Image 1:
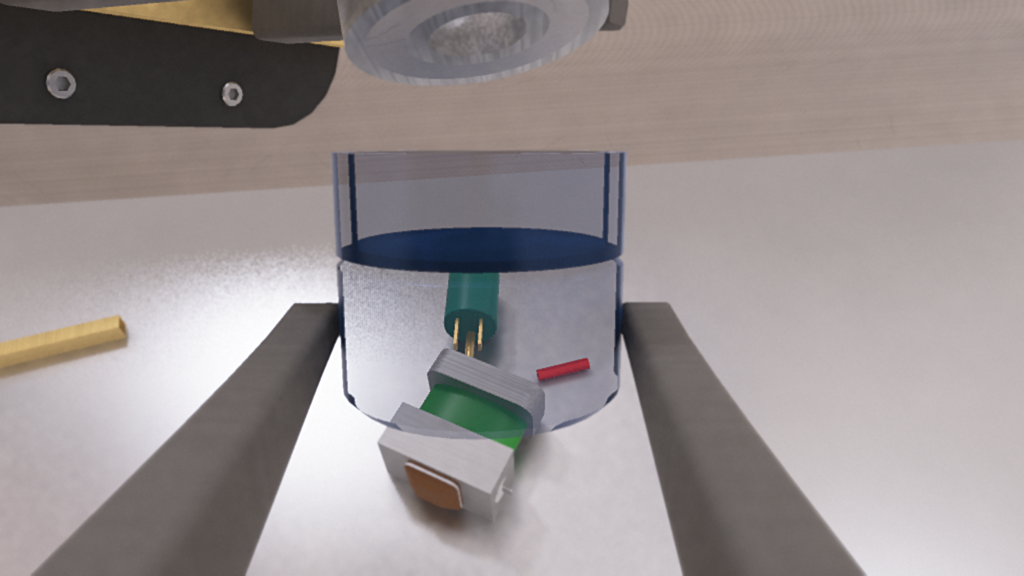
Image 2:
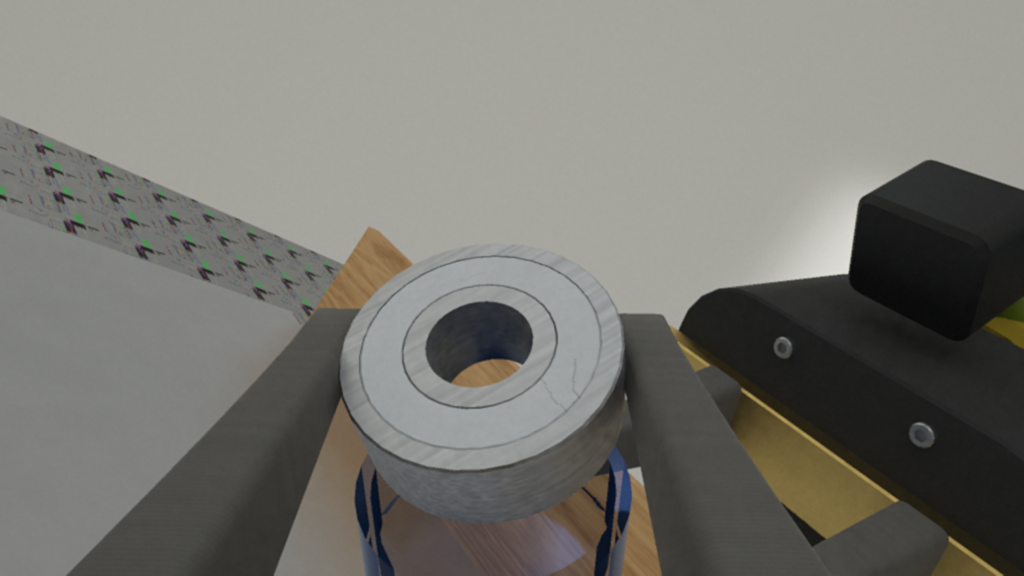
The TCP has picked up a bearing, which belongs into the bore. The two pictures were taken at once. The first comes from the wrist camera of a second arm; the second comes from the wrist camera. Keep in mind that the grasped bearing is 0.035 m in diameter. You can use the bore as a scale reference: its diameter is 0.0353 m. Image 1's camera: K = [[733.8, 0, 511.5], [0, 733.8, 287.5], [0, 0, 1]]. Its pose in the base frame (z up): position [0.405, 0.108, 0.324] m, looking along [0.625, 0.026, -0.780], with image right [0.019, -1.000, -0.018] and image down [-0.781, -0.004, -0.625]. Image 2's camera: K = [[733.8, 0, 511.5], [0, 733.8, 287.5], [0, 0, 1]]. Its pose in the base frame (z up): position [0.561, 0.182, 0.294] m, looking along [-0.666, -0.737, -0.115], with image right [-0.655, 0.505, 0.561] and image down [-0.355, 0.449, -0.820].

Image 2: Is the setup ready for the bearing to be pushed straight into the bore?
Not yet. Swing the bearing's rear end 8 degrees right and 16 degrees away from the camera, pivoting on its leading end. Then guide it straight in.
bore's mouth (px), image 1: (479, 151)
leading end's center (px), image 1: (478, 36)
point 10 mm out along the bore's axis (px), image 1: (479, 75)
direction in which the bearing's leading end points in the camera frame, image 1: [0.17, 0.98, -0.06]
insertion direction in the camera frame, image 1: [0.00, 0.98, 0.20]
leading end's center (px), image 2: (493, 399)
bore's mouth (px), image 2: (493, 479)
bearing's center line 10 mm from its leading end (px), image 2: (481, 353)
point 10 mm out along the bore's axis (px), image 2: (493, 427)
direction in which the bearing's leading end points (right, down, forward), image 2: [0.12, 0.67, 0.73]
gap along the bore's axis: 15.1 mm
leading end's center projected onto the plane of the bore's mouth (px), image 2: (493, 480)
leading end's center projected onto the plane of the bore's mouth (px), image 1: (479, 151)
